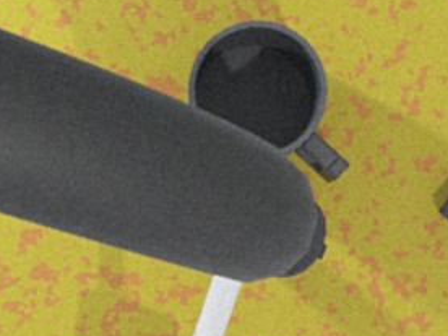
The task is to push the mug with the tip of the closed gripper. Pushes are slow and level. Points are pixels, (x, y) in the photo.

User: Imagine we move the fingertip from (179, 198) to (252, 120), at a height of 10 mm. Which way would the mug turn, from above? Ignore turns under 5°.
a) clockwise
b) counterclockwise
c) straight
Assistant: c
